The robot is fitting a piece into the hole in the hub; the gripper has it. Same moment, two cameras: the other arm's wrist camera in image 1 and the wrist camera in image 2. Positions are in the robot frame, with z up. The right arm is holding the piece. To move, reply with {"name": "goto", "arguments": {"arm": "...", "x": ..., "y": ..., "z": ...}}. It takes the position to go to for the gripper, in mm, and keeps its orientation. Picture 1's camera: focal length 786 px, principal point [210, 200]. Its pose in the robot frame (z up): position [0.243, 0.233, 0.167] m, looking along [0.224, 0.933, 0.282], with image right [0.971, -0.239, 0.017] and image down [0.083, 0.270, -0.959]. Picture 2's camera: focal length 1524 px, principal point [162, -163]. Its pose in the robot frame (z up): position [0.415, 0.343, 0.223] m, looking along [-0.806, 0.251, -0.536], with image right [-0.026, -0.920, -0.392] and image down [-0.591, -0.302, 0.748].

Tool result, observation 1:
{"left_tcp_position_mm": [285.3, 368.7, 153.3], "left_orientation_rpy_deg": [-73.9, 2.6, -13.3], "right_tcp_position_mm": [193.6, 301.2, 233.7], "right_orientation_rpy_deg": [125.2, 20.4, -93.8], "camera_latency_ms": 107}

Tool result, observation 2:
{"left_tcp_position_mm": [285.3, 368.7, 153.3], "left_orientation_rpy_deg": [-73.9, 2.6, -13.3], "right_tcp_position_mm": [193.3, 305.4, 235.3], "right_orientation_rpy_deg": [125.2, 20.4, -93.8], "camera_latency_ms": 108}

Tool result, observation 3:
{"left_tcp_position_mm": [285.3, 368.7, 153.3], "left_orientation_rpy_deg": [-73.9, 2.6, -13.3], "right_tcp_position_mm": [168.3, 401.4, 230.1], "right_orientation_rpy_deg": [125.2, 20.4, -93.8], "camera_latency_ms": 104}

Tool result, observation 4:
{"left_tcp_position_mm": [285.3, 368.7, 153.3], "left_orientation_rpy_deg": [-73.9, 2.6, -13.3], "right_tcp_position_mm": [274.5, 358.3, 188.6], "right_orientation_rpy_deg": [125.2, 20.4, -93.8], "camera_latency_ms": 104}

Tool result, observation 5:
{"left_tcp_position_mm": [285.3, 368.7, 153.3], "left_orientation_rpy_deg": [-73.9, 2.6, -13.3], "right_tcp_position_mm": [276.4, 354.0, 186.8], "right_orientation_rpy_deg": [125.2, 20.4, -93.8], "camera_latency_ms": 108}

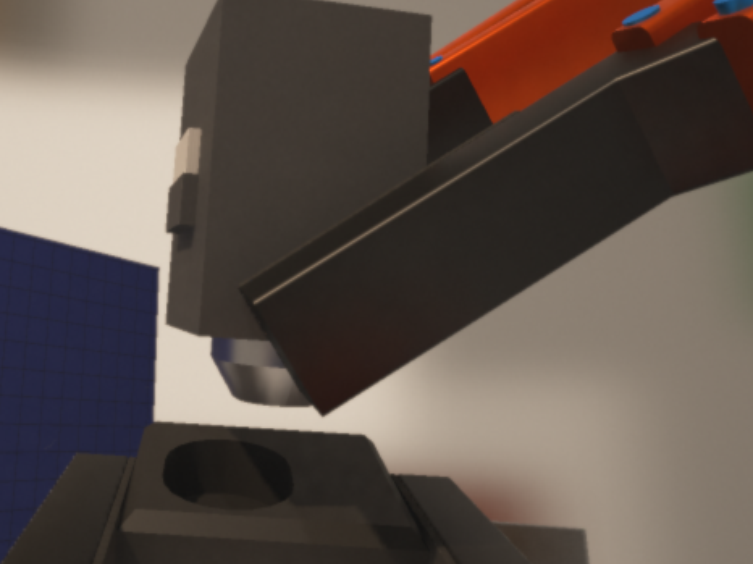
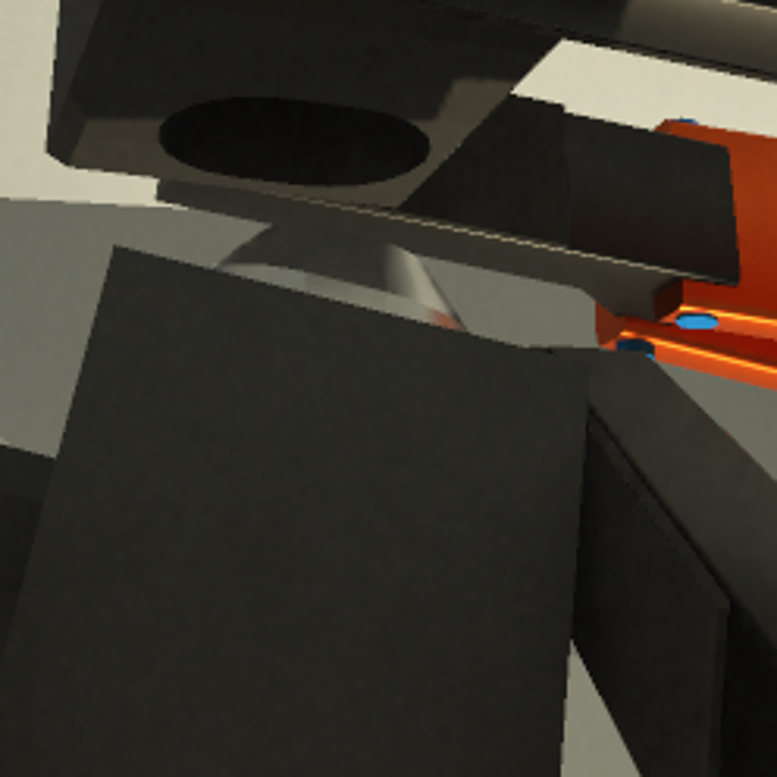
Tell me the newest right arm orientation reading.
[125.2, 20.4, -93.8]

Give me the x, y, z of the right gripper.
[276.4, 354.0, 186.8]

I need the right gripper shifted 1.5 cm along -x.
{"name": "goto", "arguments": {"arm": "right", "x": 261.4, "y": 354.0, "z": 186.8}}
